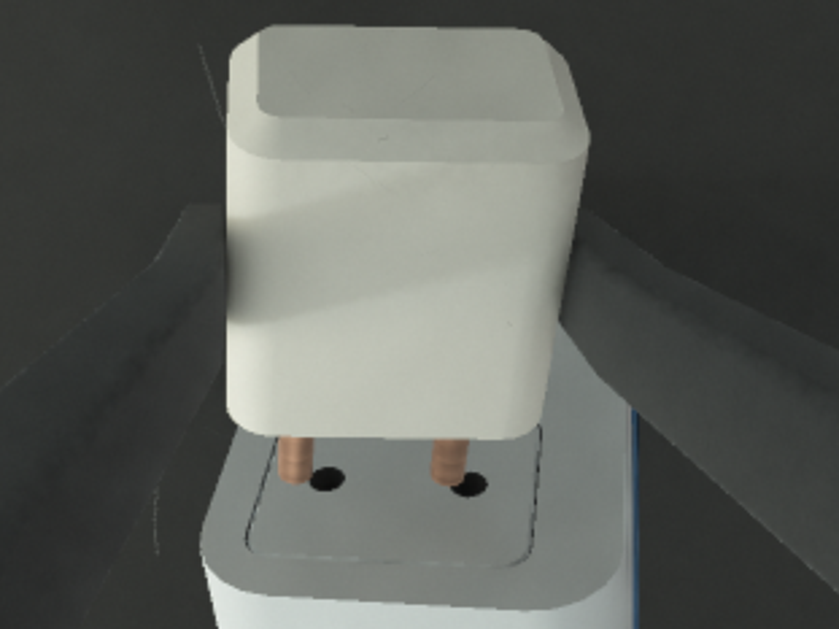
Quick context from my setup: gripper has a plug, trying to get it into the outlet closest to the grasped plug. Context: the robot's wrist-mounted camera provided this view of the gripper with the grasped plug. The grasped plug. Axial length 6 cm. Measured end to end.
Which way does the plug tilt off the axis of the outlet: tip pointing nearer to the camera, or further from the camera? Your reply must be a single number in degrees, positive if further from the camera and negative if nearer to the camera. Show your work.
If it were straight, the plug would be seen about 49° from end-on
It's seen about 42° from end-on
Its back end leans 49 - 42 = 7° nearer to the camera, so its tip points further from the camera
Answer: 7
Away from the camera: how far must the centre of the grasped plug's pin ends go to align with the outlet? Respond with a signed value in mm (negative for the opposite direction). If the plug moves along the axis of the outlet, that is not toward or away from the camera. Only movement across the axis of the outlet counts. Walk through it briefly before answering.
Tip at (370, 474), outlet at (397, 481)
Gap along the axis ≈ 8.4 mm
Pushed straight in, it lands at (378, 525)
Its miss has a component of 41.1 px nearer to the camera
Scale that way ≈ 5.33 px/mm
Offset = 41.1 / 5.33 = 7.7 mm
Answer: 7.7
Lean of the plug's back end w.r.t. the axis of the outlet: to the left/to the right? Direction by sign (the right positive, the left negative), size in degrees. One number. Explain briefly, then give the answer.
Tip at (370, 474)
50 mm back along its center line: (398, 149)
If it were straight, that would be at (318, 123)
The difference has a component of 74.6 px to the right
At about 9.32 px/mm, that's 74.6 / 9.32 = 8.0 mm
Its back end leans asin(8.0 / 50) = 9° that way, so its tip points to the left
Answer: 9
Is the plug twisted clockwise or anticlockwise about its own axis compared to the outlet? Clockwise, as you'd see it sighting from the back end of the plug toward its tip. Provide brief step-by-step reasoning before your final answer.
Across its tip, its midline runs from (278, 473) to (463, 476)
Matched to the outlet, that would run from (280, 458) to (463, 490)
So it's rolled about 12° anticlockwise
Answer: anticlockwise
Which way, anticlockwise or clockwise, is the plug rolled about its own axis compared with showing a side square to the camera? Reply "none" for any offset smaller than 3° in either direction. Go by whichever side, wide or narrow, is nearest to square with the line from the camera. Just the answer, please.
anticlockwise
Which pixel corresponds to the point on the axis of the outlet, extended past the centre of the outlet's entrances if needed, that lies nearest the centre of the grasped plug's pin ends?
(390, 431)
